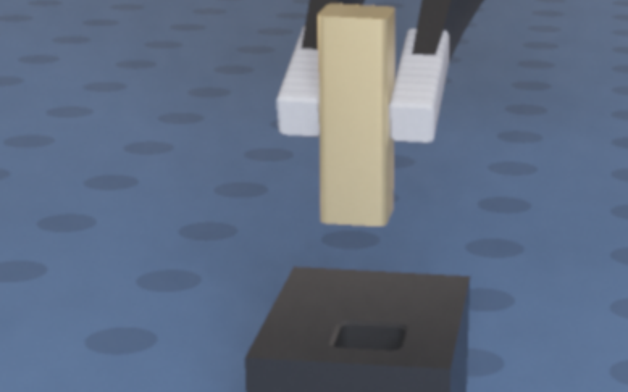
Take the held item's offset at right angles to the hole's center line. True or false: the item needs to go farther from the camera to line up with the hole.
True

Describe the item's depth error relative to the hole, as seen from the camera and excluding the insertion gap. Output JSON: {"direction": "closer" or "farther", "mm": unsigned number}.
{"direction": "closer", "mm": 4.7}

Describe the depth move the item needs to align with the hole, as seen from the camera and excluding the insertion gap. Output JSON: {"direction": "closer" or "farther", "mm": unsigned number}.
{"direction": "farther", "mm": 4.7}

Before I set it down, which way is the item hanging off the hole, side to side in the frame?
Left
